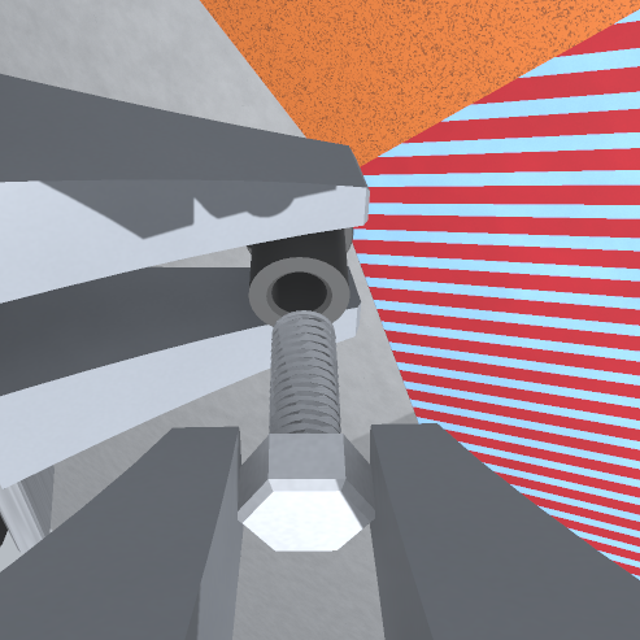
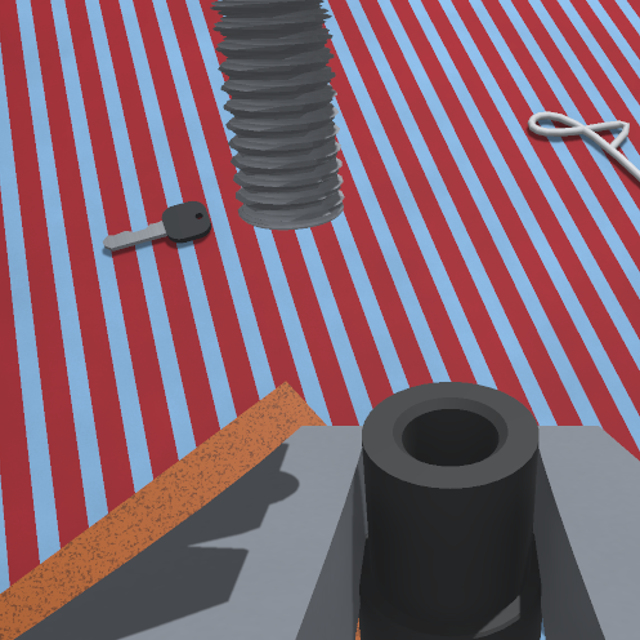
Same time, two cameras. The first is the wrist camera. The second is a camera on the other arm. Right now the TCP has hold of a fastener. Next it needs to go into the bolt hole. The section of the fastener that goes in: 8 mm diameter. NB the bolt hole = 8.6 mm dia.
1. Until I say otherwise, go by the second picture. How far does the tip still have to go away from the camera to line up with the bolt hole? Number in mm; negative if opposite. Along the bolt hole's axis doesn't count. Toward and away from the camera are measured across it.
-1.7
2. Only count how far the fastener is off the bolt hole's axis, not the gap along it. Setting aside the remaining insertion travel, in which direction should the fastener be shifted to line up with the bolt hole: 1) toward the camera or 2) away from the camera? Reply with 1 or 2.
1
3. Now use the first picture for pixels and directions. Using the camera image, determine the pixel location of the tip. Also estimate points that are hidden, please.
[303, 332]
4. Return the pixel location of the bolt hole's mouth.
[299, 296]
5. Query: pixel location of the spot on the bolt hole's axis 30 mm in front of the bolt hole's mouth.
[301, 458]
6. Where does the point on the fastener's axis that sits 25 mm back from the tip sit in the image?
[306, 508]
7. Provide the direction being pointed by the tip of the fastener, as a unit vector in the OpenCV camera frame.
[-0.01, -0.69, 0.72]
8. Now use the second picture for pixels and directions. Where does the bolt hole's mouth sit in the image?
[450, 429]
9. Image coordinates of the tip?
[292, 212]
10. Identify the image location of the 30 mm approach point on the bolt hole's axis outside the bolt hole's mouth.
[450, 72]
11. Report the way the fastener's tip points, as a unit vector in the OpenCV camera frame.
[0.00, 0.88, 0.47]
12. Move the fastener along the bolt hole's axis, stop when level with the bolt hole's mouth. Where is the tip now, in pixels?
[314, 427]
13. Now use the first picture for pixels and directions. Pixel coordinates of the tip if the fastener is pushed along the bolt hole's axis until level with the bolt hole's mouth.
[301, 234]
